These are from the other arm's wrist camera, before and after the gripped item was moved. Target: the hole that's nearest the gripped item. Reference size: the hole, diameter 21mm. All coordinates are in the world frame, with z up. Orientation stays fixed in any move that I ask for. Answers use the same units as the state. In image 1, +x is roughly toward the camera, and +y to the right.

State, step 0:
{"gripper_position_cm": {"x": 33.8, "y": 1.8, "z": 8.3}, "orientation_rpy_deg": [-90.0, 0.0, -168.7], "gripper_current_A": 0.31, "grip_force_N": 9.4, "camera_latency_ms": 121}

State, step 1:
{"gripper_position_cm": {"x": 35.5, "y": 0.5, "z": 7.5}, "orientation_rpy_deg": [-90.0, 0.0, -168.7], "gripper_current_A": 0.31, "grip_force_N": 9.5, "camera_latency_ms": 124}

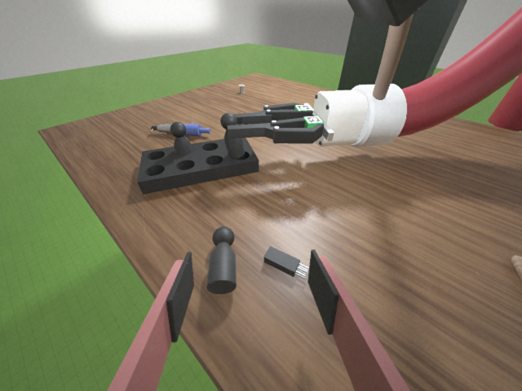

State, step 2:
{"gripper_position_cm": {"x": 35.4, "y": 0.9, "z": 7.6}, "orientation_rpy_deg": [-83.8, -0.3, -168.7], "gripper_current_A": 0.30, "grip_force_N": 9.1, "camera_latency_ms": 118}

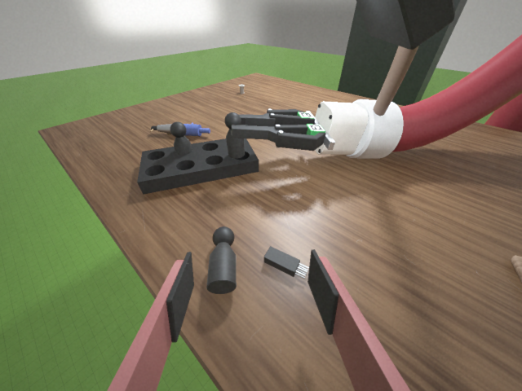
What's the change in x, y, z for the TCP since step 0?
{"x": 1.6, "y": -0.9, "z": -0.7}
